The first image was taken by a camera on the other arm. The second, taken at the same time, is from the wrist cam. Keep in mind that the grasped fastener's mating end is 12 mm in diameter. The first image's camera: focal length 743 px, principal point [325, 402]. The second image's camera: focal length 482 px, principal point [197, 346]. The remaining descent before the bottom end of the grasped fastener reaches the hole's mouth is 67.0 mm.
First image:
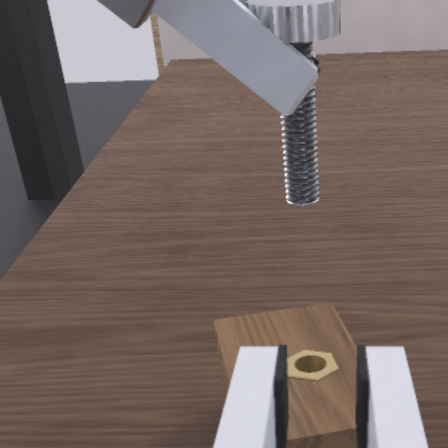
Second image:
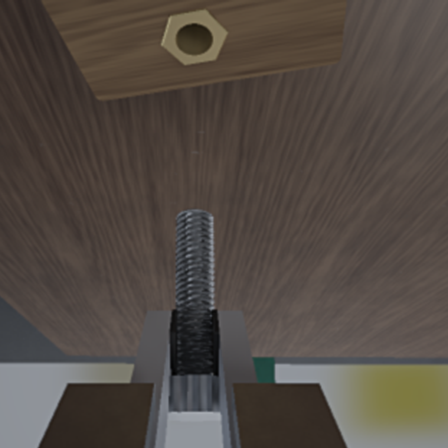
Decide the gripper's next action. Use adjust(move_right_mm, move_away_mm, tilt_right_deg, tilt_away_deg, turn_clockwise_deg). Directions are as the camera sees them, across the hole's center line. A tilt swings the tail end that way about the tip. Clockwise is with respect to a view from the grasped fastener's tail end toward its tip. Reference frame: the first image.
adjust(-0.1, -0.3, 0, 0, 0)
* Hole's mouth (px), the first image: [310, 363]
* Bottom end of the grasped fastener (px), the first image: [302, 200]
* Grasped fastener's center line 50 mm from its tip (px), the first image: [294, 43]
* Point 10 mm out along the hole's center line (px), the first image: [309, 342]
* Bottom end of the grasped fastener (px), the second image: [194, 217]
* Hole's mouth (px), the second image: [194, 39]
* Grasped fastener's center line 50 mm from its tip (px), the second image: [194, 374]
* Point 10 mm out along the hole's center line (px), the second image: [194, 64]
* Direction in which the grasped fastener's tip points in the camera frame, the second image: [0.00, -0.97, 0.23]
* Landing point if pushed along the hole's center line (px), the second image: [195, 40]
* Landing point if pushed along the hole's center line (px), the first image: [310, 363]
